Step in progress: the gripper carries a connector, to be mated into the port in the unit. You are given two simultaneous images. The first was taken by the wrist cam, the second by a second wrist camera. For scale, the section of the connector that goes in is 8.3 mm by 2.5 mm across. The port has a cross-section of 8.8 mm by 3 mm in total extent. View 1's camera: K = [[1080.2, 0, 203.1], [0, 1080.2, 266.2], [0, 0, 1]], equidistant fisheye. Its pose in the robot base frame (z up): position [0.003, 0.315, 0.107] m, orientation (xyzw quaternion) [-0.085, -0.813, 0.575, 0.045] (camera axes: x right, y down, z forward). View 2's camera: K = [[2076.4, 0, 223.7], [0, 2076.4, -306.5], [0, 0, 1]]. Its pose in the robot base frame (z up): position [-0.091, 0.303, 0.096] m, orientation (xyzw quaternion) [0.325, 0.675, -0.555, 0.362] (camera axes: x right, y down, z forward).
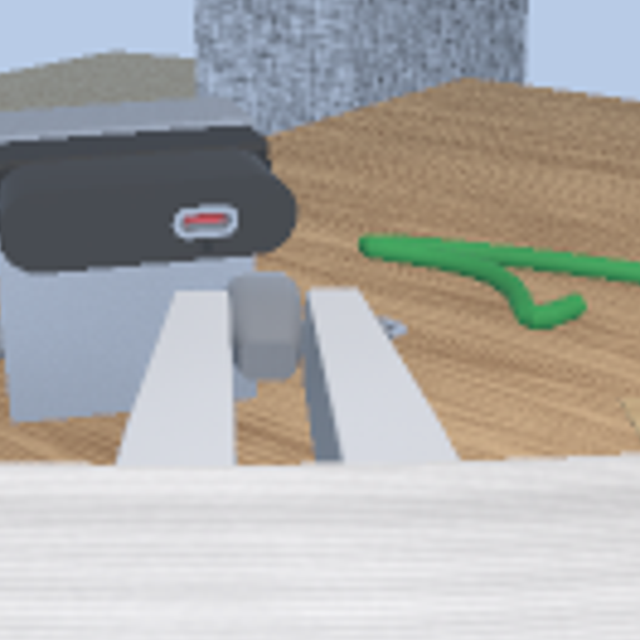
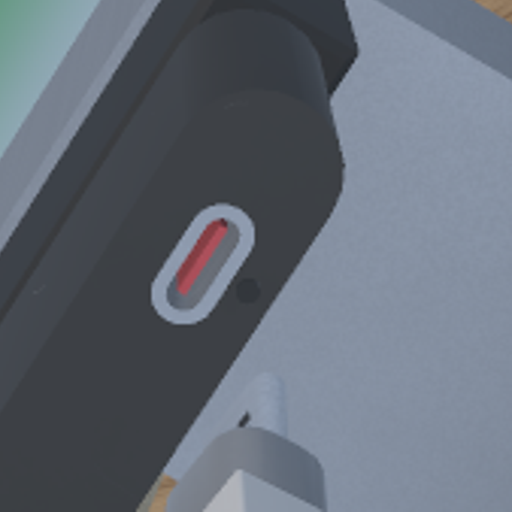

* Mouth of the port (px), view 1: (206,222)
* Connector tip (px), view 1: (259,279)
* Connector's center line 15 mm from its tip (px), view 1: (264,326)
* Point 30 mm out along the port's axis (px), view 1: (246,282)
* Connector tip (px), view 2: (244,413)
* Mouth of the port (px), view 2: (202,264)
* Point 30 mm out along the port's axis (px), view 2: (214,463)
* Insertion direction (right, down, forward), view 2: [-0.04, -0.17, 0.98]
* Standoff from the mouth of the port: 26.8 mm
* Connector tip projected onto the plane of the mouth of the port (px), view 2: (229,244)
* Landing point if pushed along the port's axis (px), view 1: (221,225)
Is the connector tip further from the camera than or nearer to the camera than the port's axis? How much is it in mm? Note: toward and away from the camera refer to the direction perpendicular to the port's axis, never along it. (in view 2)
1.6 mm nearer
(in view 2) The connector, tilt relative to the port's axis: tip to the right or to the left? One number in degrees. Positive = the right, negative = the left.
+3
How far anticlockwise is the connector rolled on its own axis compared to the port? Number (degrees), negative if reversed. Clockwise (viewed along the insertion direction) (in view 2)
-1
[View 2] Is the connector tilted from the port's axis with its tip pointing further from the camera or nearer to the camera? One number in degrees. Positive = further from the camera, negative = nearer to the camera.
-12
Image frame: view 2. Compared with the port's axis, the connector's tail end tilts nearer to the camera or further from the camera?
Further
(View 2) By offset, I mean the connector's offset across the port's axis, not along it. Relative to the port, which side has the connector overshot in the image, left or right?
Right
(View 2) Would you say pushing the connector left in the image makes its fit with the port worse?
No
